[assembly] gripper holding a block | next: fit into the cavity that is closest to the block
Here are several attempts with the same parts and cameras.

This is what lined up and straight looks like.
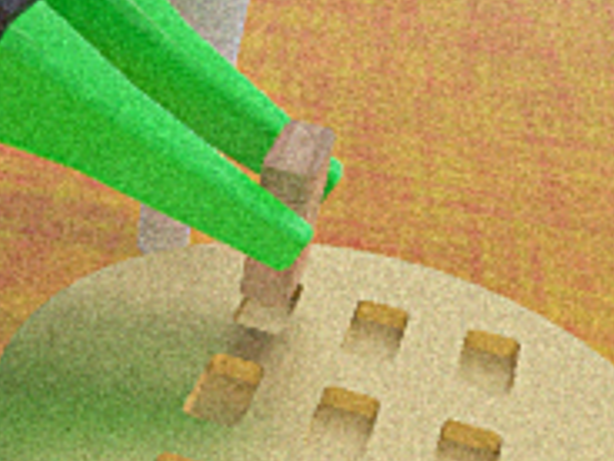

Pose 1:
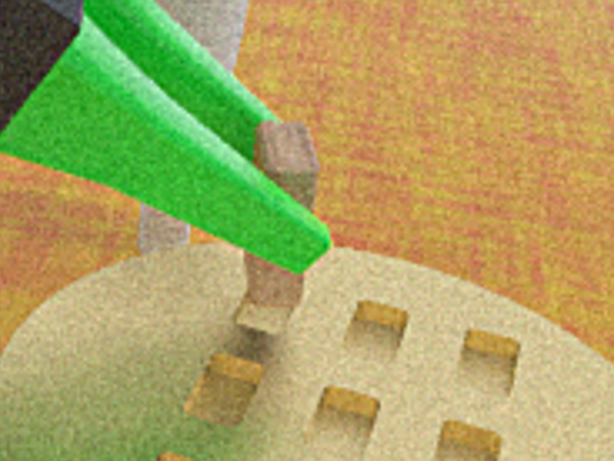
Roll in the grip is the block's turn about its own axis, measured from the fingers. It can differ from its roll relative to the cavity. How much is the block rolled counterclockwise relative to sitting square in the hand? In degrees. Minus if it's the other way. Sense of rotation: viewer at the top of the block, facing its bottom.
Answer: 0.5
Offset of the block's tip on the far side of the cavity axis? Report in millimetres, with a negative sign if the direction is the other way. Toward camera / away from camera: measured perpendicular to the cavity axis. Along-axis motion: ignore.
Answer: -3
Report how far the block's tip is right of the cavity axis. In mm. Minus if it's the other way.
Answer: 0
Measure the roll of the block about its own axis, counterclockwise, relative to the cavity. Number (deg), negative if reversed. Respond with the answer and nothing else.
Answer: 19.9
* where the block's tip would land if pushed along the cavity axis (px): x=265, y=309

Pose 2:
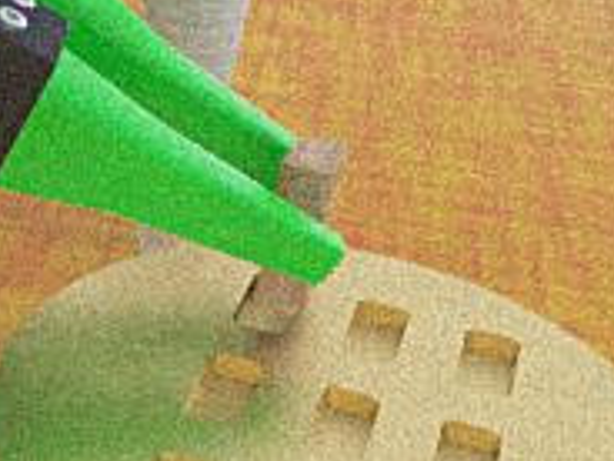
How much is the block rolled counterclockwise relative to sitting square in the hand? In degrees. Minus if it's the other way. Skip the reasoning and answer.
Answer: -14.1
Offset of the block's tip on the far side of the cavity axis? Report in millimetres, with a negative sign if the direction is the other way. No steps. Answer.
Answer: 0
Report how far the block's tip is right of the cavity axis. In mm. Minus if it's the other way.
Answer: 2
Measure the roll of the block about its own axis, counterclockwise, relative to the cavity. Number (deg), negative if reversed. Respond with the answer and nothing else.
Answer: 1.1
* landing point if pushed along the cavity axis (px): x=282, y=305

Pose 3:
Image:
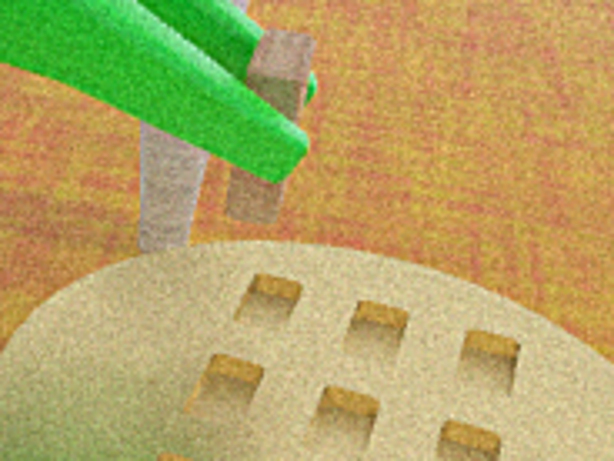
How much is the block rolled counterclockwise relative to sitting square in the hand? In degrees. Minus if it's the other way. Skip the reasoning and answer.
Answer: -3.8
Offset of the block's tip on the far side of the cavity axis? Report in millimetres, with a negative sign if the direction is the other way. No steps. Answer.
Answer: -1
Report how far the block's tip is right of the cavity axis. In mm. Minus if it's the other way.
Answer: -6
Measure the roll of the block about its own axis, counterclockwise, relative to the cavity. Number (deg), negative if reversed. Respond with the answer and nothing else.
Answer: 5.9
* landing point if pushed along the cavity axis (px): x=237, y=300
